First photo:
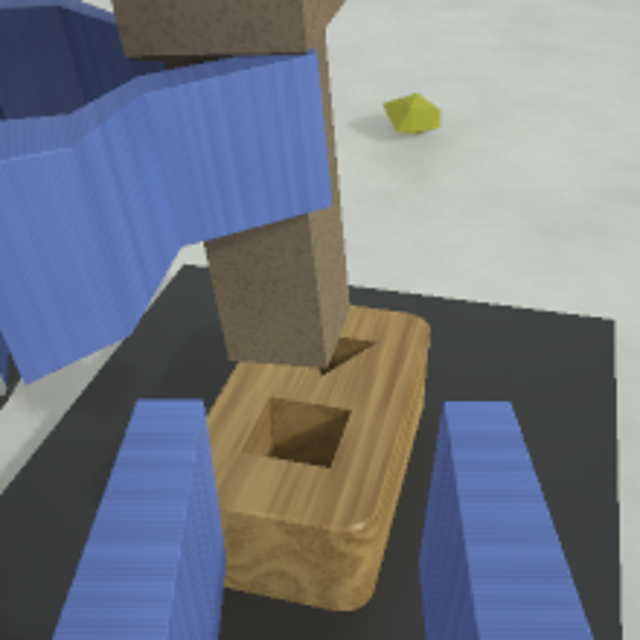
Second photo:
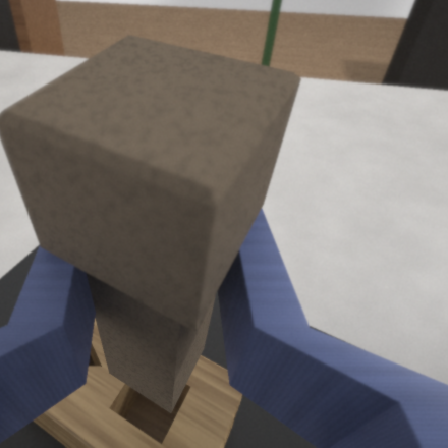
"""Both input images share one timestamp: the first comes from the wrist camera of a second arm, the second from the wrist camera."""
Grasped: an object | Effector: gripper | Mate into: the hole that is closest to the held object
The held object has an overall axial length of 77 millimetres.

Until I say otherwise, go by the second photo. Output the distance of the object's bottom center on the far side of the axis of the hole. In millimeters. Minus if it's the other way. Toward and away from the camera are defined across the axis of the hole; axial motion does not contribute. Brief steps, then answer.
The second photo: bottom at [157, 360], hole at [150, 397]
The first photo: bottom at [291, 334], hole at [298, 430]
Let g be the gap along the axis, d the offset away from the second photo's camera, and s the offset to the right in the second photo
s ≈ 2.1 mm
In the second photo it looks 8.4 mm out along the axis: 0.38 g + 0.93 d - 0.02 s = 8.4
In the first photo it looks 17.8 mm out along the axis: 0.76 g + 0.17 d - 0.63 s = 17.8
Solving: g = 25.5 mm, d = -1.3 mm
Answer: -1.3
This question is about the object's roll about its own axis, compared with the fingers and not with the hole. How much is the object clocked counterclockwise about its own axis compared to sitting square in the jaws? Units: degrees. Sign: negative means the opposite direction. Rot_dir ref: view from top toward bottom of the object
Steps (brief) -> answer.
Across its bottom, its midline runs from [128, 343] to [188, 379]
Square in the fingers, that would run from [123, 360] to [192, 361]
So it's rolled about 30° clockwise
Answer: -30
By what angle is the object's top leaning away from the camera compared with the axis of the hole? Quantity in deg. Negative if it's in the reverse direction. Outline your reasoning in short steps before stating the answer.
If it were straight, the object would be seen about 27° from end-on
It's seen about 21° from end-on
Its top leans 27 - 21 = 6° towards the camera, so its bottom points away from the camera
Answer: -6
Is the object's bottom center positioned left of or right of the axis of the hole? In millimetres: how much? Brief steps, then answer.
Bottom at [157, 360], hole at [150, 397]
Gap along the axis ≈ 25.7 mm
Pushed straight in, it lands at [157, 401]
Its miss has a component of 6.9 px right
Scale that way ≈ 3.22 px/mm
Offset = 6.9 / 3.22 = 2.1 mm
Answer: Right, 2.1 mm
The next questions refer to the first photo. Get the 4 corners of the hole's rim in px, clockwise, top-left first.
[269, 396], [351, 410], [330, 468], [240, 452]
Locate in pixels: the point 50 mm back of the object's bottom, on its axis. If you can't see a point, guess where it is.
[249, 54]
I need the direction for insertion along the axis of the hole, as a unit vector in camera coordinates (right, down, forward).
[0.01, 0.77, 0.63]
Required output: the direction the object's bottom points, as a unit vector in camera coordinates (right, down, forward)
[0.11, 0.75, 0.65]
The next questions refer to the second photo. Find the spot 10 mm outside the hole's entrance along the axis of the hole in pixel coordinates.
[150, 382]
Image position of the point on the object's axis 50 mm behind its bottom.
[158, 241]
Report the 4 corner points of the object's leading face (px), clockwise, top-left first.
[146, 316], [203, 348], [171, 413], [109, 373]
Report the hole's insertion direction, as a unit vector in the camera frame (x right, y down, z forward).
[0.01, 0.77, 0.64]
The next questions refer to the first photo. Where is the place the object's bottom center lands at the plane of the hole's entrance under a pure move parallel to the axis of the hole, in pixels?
[295, 438]
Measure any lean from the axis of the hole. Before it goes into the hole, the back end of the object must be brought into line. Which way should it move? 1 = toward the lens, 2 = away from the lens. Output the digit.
2
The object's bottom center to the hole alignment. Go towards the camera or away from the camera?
Away
